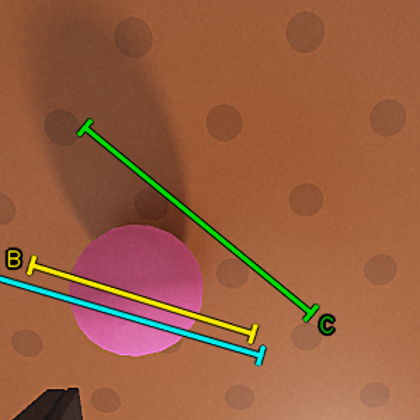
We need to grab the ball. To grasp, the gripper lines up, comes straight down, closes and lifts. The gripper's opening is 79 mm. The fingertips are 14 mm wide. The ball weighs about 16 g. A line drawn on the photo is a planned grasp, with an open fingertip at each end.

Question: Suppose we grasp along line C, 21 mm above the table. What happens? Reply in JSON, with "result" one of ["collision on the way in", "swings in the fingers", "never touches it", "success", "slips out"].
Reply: {"result": "never touches it"}
